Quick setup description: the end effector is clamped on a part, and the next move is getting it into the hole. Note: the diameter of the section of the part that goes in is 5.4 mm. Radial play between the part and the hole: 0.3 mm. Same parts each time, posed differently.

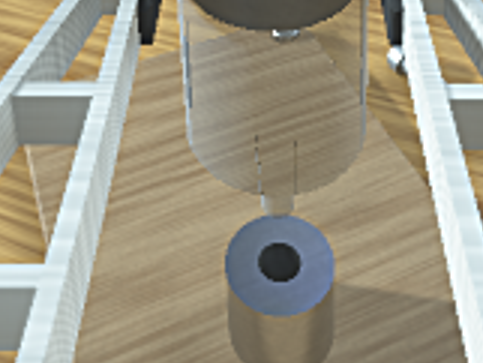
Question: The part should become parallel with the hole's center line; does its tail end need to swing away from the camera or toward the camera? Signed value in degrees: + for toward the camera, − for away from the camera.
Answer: 0
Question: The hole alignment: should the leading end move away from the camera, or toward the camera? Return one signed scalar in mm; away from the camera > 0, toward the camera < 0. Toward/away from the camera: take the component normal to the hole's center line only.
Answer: 0
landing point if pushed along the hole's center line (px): [279, 262]

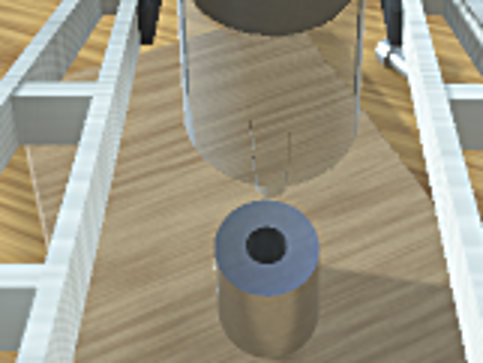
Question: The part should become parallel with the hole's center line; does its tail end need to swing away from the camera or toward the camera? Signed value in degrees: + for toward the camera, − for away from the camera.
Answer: -4
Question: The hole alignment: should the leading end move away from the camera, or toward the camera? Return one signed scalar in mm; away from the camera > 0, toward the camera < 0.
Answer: 1
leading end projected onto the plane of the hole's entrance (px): [273, 251]
